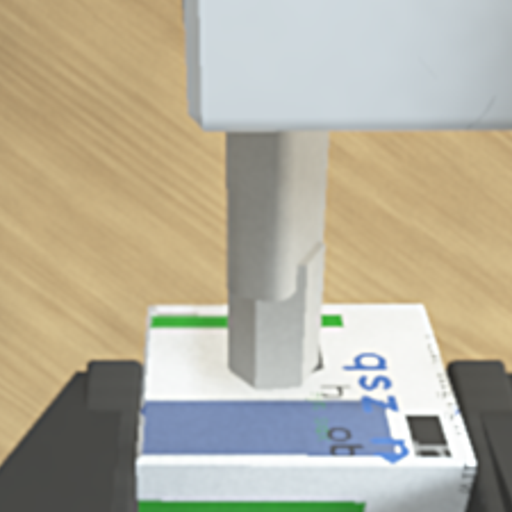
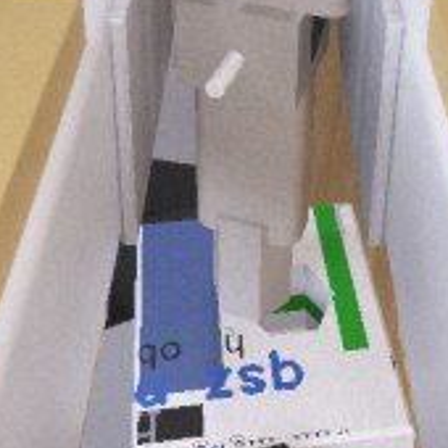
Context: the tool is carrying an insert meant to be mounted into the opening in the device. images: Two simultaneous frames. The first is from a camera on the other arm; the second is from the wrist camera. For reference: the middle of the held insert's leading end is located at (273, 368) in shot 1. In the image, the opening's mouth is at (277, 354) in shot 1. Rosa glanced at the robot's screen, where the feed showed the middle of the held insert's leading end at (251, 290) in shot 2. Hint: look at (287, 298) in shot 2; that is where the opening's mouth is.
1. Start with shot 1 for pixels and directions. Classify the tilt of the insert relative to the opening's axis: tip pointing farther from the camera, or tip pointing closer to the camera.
closer
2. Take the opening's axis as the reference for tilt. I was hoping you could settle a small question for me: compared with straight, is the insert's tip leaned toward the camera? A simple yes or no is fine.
Yes
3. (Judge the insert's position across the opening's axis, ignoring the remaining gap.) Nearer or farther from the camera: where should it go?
farther
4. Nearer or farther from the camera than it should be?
nearer
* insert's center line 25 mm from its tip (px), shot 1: (277, 169)
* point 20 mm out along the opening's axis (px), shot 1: (288, 207)
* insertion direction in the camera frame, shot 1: [0.02, 0.77, 0.64]
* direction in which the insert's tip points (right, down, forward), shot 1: [0.05, 0.80, 0.60]
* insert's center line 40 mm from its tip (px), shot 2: (255, 38)
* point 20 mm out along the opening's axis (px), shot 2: (284, 186)
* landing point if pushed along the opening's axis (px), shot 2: (252, 296)
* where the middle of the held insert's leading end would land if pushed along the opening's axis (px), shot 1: (272, 376)
